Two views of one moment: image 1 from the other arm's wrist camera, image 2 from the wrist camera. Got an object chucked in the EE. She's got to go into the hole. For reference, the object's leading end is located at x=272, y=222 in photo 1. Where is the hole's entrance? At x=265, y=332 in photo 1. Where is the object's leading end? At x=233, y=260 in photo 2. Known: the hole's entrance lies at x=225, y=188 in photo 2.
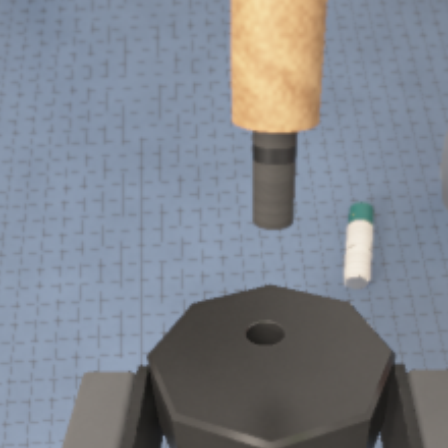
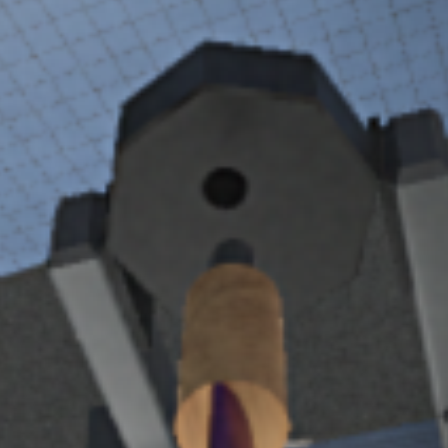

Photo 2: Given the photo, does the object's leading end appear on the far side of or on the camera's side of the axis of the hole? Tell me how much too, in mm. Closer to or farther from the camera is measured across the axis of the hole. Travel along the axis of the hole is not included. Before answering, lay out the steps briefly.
Photo 2: tip at x=233, y=260, hole at x=225, y=188
Photo 1: tip at x=272, y=222, hole at x=265, y=332
Let g be the gap along the axis, d the offset away from photo 2's camera, and s the offset to the right in photo 2
s ≈ 1.4 mm
In photo 2 it looks 9.6 mm out along the axis: 0.46 g + 0.89 d - 0.01 s = 9.6
In photo 1 it looks 17.3 mm out along the axis: 0.79 g - 0.59 d - 0.17 s = 17.3
Solving: g = 21.8 mm, d = -0.5 mm
Final answer: 0.5 mm to the camera's side
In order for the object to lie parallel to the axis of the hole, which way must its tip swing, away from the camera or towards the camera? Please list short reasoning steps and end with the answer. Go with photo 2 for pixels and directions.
If it were straight, the object would be seen about 30° from end-on
It's seen about 24° from end-on
Its tail end leans 30 - 24 = 6° towards the camera, so its tip points away from the camera
Final answer: Towards
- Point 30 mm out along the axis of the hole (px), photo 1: x=262, y=173
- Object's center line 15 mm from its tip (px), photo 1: x=275, y=122
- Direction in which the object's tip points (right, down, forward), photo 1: [-0.02, 0.82, 0.58]
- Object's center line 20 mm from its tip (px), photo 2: x=232, y=324
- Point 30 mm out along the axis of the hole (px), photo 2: x=223, y=294
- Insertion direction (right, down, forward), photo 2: [0.02, -0.69, 0.72]
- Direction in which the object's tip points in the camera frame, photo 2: [0.02, -0.60, 0.80]
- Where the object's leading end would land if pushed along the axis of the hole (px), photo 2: x=234, y=185
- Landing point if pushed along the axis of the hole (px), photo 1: x=273, y=332
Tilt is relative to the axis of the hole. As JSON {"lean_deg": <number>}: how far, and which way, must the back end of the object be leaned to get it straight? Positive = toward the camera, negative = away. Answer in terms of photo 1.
{"lean_deg": 6}
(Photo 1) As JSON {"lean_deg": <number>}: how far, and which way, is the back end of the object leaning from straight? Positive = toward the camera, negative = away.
{"lean_deg": -6}
